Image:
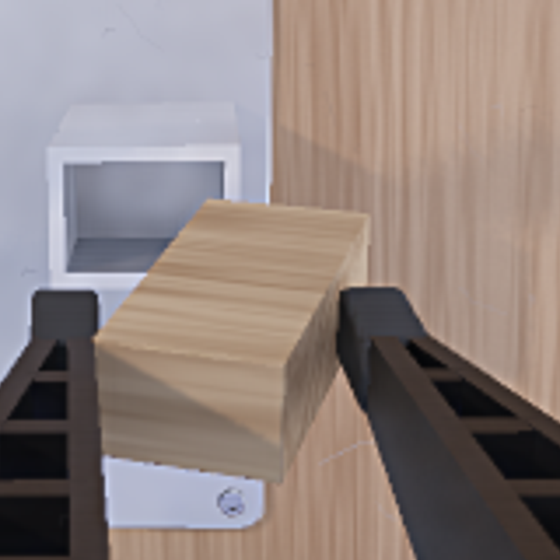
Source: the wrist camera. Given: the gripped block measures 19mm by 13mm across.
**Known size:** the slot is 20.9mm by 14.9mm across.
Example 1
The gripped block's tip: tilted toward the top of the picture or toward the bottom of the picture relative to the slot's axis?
Up

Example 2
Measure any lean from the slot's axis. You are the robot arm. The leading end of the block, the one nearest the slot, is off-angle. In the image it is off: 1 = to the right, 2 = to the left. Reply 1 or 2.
1

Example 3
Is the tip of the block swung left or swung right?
It's swung right.

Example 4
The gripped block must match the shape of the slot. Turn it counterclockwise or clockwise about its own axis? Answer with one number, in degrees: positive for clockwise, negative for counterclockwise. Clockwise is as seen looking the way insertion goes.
-1.3

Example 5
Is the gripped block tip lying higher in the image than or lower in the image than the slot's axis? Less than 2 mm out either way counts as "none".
none
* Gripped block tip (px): [286, 256]
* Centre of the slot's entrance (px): [143, 218]
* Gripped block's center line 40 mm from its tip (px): [189, 408]
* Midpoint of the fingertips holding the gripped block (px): [216, 322]
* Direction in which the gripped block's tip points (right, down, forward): [0.37, -0.39, 0.84]
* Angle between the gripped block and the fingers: 21.3°
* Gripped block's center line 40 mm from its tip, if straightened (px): [309, 349]
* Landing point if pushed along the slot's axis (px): [278, 221]
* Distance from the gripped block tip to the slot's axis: 17 mm
